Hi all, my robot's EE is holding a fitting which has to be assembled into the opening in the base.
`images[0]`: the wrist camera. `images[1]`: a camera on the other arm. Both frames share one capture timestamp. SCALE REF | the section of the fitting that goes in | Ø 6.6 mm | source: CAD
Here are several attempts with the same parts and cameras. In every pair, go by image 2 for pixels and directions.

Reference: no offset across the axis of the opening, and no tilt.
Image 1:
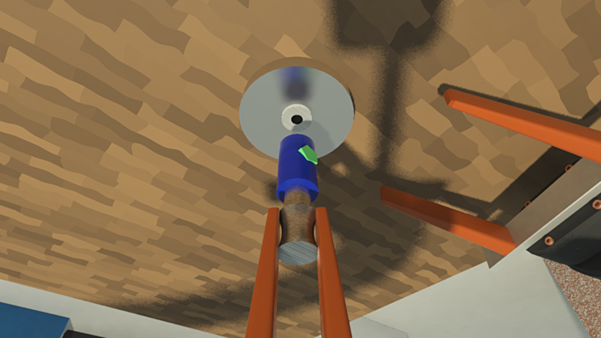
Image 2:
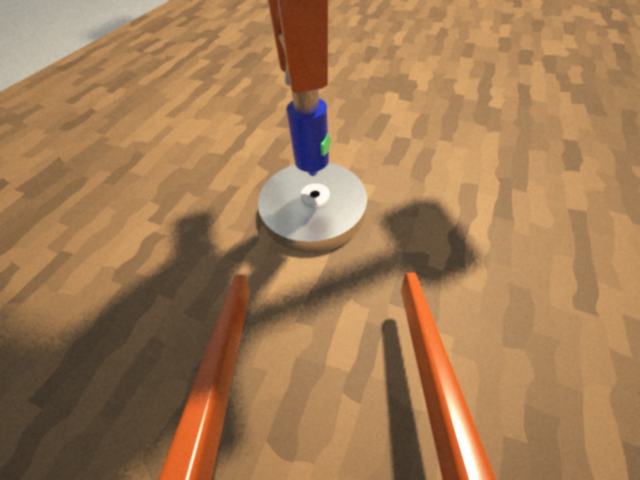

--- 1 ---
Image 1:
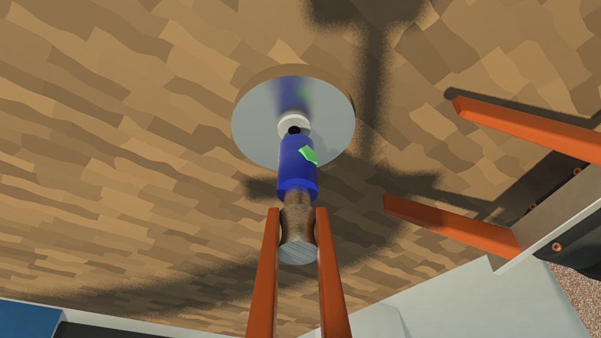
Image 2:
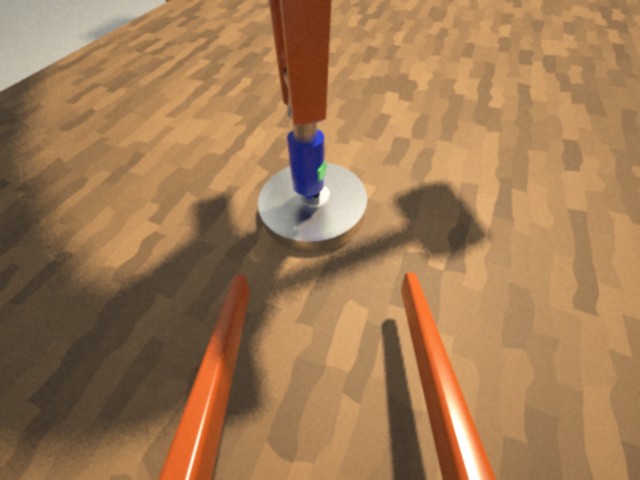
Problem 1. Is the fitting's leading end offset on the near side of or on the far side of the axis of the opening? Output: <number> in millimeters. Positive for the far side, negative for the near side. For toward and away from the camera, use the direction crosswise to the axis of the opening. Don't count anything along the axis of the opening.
-2.3
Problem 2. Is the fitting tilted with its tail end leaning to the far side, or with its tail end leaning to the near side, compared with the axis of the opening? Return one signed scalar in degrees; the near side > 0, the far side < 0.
-3
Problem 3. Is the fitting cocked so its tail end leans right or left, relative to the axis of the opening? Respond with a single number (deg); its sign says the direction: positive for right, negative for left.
3
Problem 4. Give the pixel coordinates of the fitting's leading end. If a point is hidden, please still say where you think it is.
(308, 196)

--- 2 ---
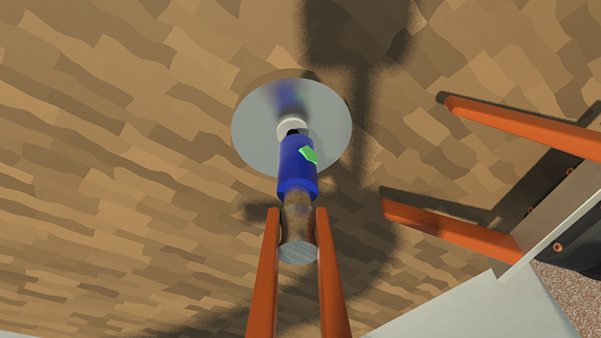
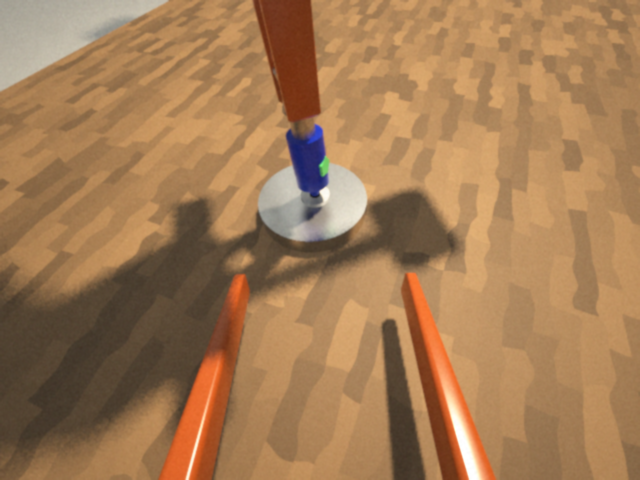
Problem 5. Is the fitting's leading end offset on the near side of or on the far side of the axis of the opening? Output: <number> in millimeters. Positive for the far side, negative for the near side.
-2.1
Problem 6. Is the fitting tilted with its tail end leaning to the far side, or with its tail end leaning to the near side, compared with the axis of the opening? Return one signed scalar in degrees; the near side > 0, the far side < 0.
-3
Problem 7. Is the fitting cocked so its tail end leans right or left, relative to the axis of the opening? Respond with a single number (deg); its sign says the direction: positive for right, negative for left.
-4
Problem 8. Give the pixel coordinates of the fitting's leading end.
(315, 193)

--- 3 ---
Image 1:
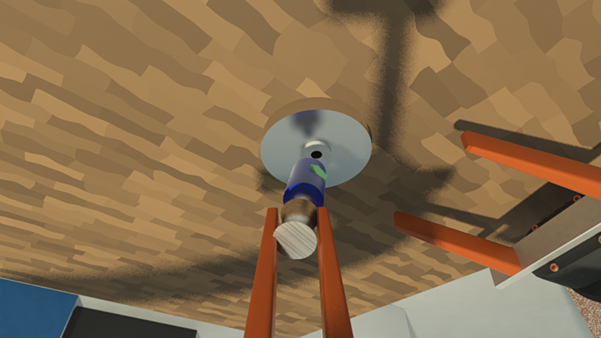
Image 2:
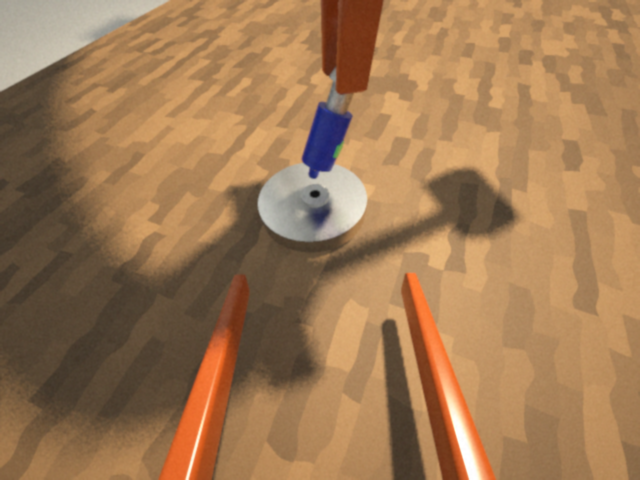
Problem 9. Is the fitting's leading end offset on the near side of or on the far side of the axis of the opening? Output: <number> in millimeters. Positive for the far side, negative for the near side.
3.9
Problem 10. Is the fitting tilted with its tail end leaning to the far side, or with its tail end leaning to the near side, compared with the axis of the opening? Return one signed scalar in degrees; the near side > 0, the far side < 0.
-13
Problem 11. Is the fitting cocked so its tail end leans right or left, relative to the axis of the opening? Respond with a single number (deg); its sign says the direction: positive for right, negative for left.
22
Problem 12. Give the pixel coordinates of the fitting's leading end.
(312, 176)

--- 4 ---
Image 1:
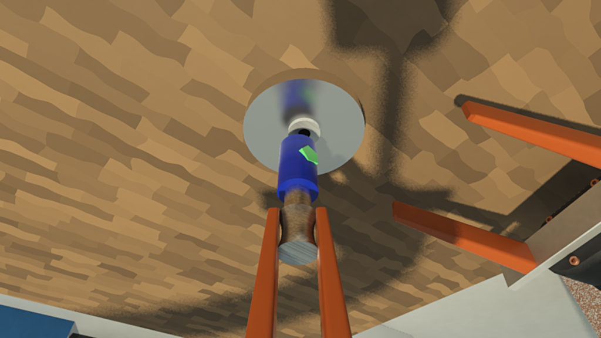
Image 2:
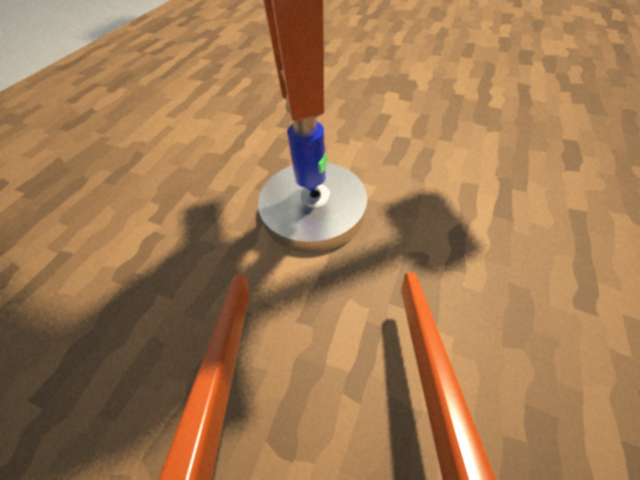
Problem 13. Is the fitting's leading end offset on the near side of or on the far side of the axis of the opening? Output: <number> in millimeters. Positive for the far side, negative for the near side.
3.1
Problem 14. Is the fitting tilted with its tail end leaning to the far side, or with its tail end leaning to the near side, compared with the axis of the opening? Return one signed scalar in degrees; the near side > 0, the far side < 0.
0
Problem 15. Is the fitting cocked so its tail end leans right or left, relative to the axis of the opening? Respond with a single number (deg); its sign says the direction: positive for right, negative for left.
0
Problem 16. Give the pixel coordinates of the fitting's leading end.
(311, 188)

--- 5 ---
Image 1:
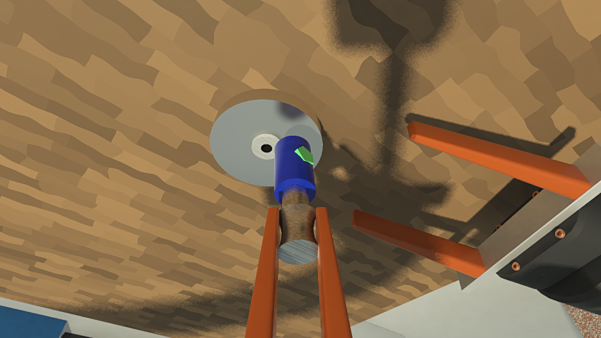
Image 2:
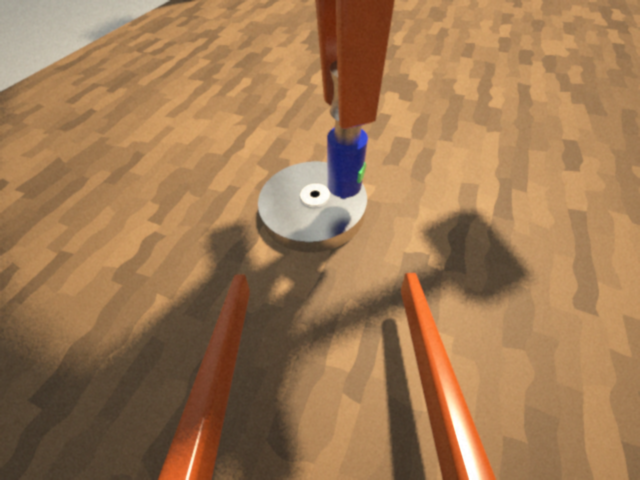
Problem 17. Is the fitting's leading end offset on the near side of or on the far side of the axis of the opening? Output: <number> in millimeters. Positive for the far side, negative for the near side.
-10.9
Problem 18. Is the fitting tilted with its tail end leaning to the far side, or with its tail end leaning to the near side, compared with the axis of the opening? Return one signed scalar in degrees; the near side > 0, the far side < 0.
2
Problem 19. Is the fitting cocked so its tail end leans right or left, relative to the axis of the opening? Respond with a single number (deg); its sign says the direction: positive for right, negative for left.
2
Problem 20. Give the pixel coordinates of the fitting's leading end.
(343, 196)
